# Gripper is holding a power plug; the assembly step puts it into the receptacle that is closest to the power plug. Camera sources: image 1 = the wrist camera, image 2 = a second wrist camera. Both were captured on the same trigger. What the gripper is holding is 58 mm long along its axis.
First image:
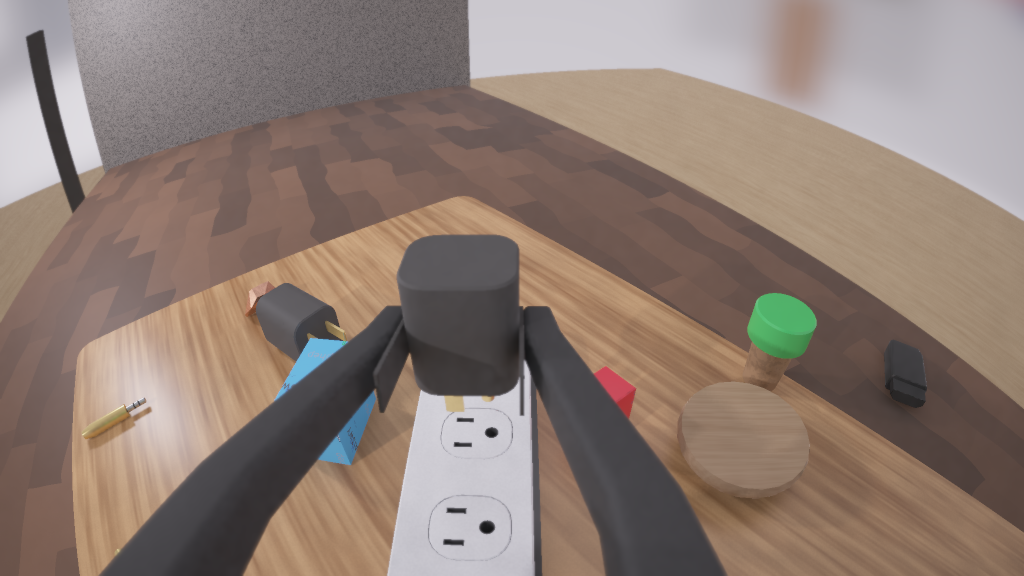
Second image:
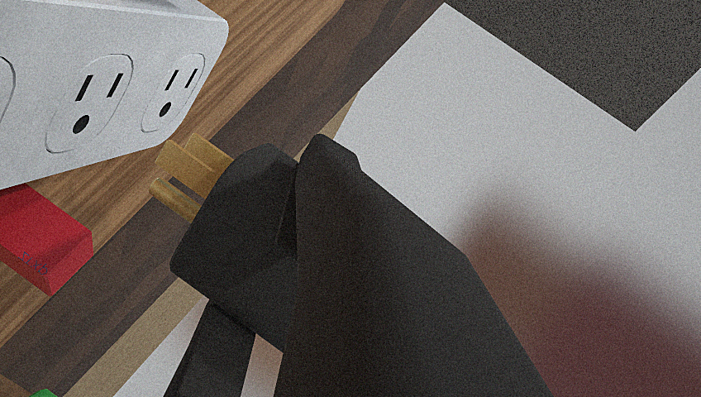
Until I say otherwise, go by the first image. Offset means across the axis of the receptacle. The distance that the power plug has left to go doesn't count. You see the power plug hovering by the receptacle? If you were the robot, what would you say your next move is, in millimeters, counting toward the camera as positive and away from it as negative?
-3.4 mm
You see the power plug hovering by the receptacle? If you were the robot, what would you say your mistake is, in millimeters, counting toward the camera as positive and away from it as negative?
+3.4 mm
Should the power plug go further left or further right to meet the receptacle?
right
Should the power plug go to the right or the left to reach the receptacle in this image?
The right
